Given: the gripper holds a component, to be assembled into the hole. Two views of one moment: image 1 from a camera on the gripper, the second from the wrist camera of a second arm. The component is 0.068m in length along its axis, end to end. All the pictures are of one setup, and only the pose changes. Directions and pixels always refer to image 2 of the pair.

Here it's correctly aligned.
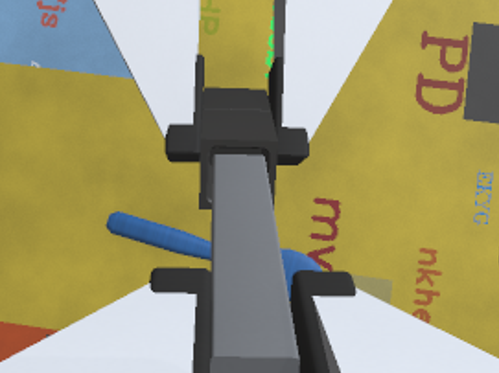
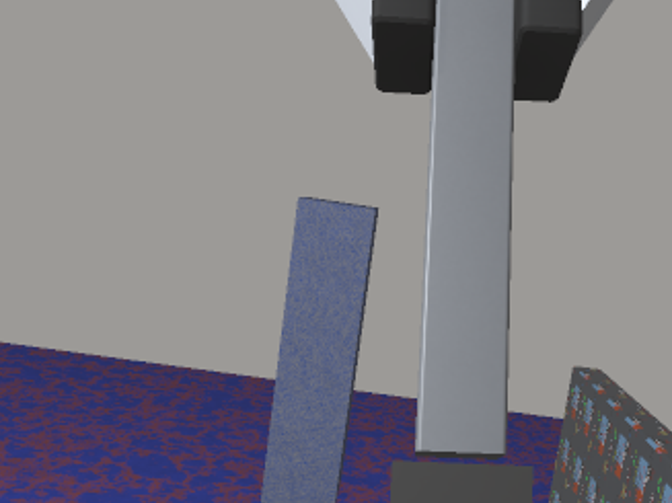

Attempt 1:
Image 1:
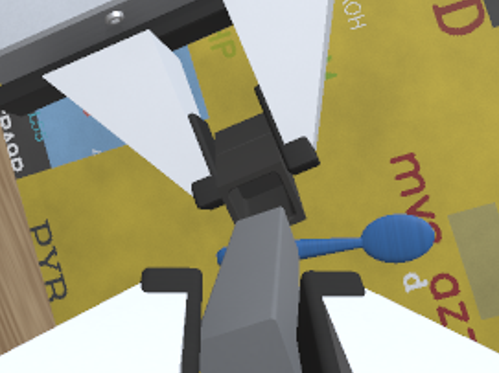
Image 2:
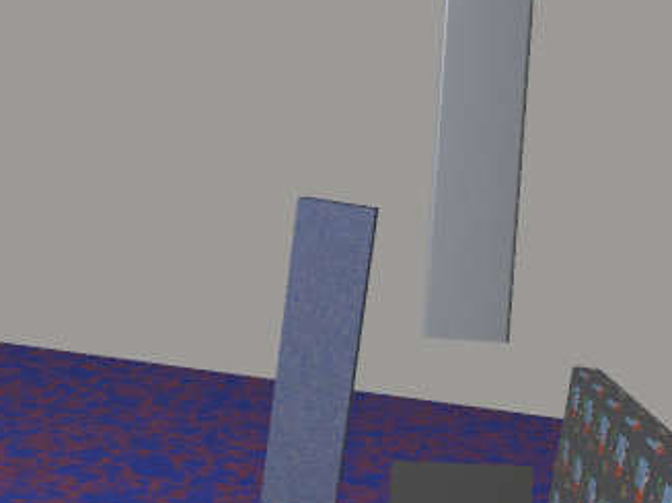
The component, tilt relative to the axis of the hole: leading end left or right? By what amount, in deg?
left, 2 degrees
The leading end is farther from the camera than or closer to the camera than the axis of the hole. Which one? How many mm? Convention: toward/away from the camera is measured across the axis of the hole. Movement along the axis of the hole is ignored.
farther, 0.2 mm
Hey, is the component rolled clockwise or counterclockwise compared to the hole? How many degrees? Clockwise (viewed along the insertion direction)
clockwise, 4 degrees
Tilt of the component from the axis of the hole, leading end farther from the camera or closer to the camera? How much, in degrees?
farther, 15 degrees
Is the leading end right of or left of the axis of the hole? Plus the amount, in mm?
right, 0.4 mm
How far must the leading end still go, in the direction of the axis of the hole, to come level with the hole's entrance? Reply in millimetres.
17.1 mm

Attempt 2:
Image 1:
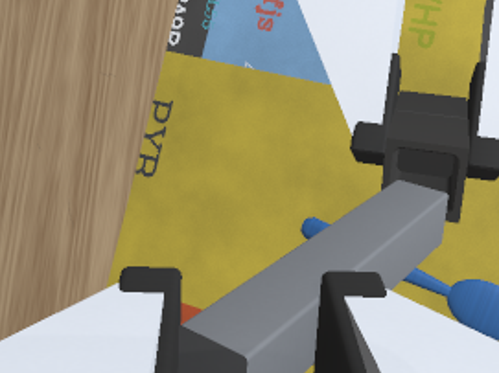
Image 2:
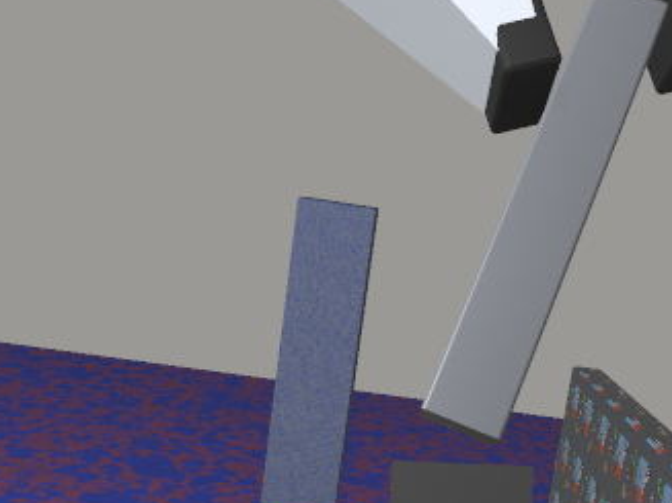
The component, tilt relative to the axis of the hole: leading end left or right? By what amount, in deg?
left, 20 degrees
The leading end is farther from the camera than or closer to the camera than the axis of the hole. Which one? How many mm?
farther, 4.6 mm
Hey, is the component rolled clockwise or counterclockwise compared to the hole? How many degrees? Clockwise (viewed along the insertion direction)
0 degrees
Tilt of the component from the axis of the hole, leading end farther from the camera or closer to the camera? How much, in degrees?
closer, 1 degree
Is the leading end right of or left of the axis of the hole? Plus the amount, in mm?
left, 0.2 mm
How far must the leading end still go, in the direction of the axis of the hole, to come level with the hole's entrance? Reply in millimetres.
5.5 mm

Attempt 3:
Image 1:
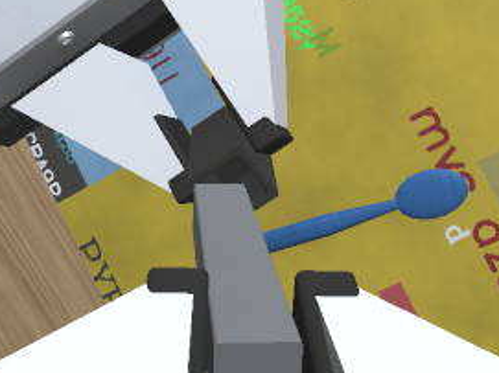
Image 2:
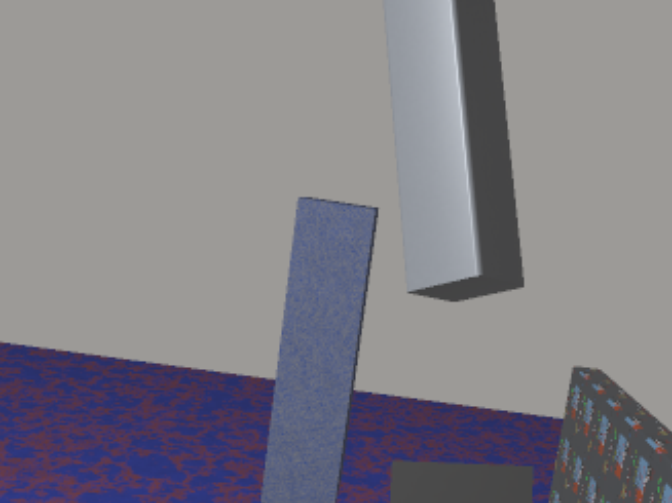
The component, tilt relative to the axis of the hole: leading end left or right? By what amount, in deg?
right, 7 degrees
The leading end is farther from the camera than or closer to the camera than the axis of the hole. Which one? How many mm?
closer, 6.3 mm
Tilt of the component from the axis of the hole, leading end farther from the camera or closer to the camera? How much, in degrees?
farther, 4 degrees
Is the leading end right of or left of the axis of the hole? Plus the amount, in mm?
right, 0.3 mm
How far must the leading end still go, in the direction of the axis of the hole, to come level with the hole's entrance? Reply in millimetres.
21.9 mm

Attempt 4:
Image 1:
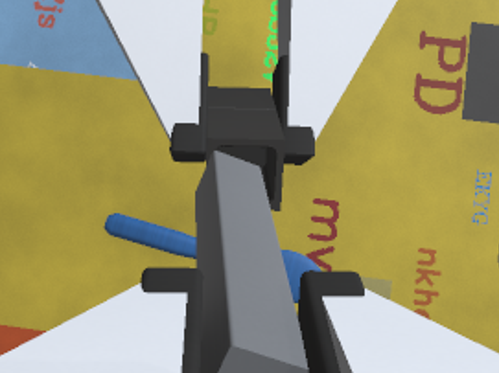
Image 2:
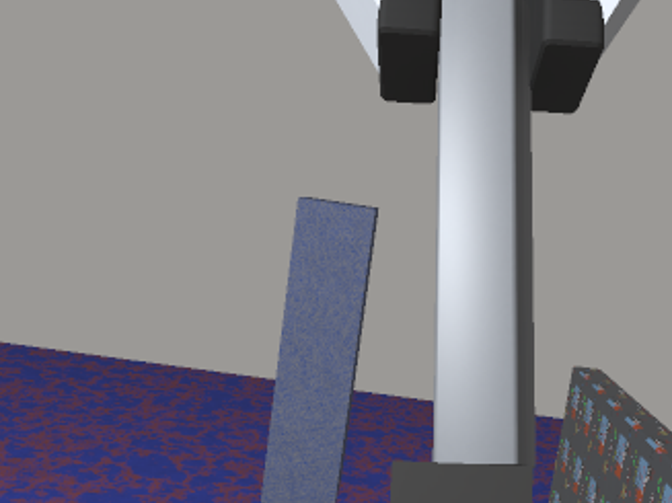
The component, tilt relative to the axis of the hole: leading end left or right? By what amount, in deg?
right, 1 degree
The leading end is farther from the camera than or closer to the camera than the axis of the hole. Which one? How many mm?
farther, 1.6 mm
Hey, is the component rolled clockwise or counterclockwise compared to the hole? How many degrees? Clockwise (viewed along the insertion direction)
clockwise, 20 degrees
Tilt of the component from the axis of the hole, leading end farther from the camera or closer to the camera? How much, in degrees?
farther, 1 degree
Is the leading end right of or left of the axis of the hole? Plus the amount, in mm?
right, 3.5 mm
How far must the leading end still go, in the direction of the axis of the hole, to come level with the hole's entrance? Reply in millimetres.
0.4 mm
